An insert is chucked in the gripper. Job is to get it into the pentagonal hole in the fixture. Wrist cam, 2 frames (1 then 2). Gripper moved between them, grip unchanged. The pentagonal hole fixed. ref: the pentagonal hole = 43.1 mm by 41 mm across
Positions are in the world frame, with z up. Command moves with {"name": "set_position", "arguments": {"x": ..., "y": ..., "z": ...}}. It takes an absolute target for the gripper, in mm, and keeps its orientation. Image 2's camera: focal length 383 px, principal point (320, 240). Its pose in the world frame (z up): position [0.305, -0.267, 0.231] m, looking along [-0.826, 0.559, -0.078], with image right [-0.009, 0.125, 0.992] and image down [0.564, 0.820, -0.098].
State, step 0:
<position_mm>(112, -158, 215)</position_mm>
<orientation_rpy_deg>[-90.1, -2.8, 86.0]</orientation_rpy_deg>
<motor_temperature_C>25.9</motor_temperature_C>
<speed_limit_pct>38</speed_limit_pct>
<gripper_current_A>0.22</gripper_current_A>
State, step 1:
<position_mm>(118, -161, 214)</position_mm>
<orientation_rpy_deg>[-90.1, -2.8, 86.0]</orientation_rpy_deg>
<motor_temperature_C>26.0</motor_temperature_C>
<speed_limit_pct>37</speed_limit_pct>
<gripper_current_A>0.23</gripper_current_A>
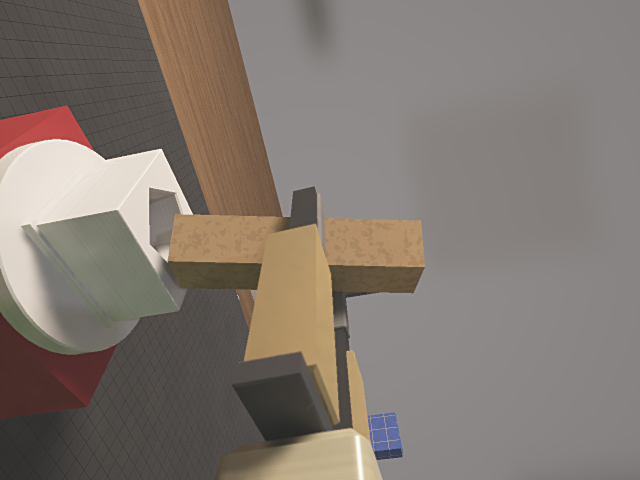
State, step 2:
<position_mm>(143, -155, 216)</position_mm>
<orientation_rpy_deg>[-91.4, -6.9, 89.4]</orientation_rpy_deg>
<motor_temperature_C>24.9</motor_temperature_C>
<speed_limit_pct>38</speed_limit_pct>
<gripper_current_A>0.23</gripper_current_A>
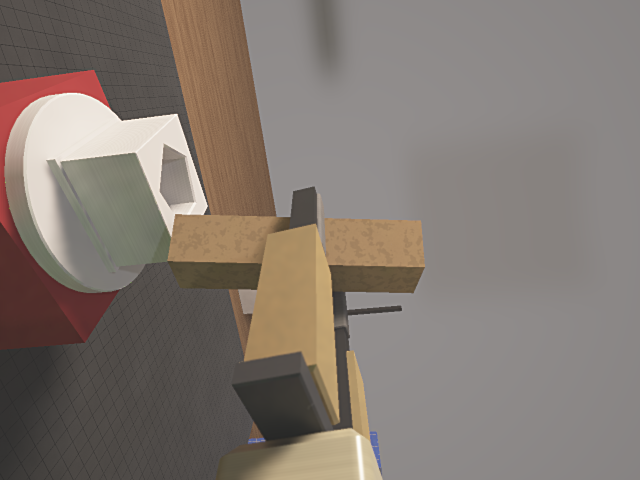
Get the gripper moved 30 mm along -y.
{"name": "set_position", "arguments": {"x": 143, "y": -185, "z": 216}}
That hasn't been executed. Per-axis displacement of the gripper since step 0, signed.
(31, 3, 1)
